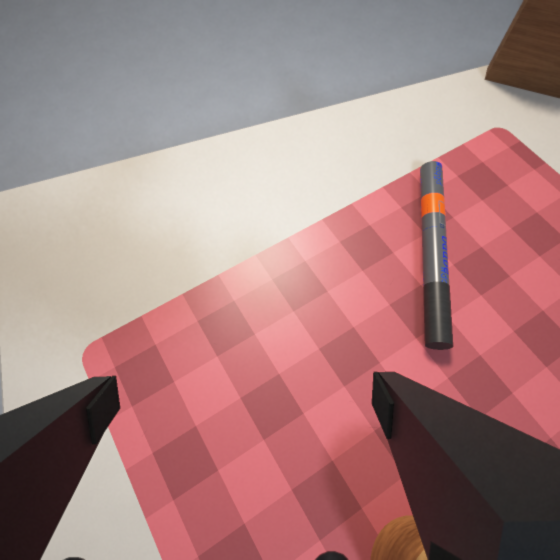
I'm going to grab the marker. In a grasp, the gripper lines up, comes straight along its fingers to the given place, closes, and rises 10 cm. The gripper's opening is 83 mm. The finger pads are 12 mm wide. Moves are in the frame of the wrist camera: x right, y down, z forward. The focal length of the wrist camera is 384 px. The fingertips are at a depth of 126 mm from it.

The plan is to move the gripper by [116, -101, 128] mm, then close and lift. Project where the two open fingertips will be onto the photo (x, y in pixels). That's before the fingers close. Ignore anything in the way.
[376, 182] and [501, 180]

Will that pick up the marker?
No.
